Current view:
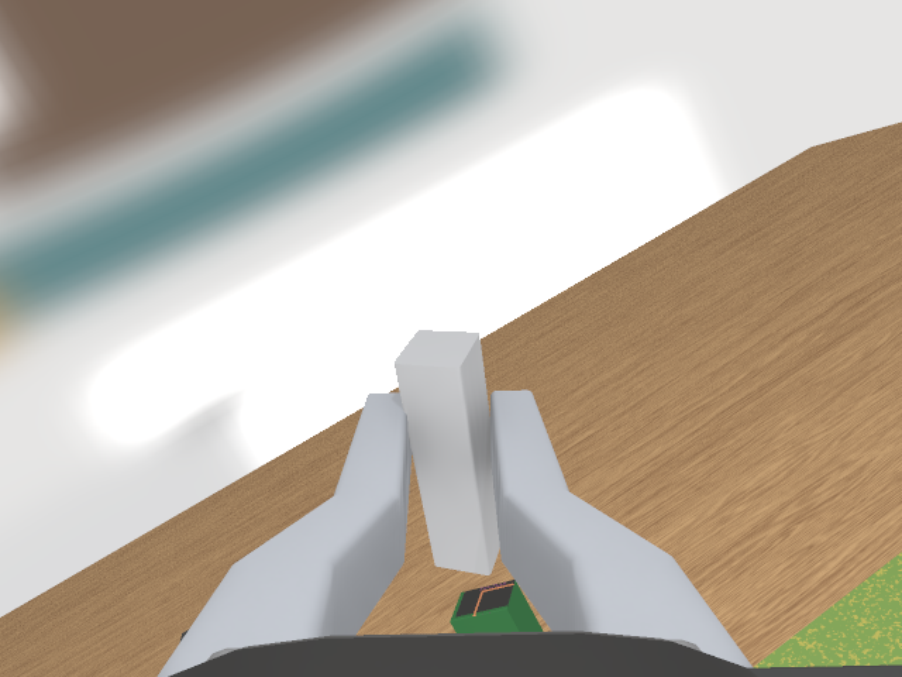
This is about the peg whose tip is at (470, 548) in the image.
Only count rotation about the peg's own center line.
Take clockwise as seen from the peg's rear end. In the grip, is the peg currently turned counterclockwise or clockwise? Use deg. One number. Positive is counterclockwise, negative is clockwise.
-20
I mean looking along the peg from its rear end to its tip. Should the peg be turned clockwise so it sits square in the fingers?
no
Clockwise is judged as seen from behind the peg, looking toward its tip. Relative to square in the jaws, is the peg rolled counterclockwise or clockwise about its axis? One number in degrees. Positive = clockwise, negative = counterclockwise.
20
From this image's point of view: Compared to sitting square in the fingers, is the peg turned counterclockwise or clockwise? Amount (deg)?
clockwise, 20°
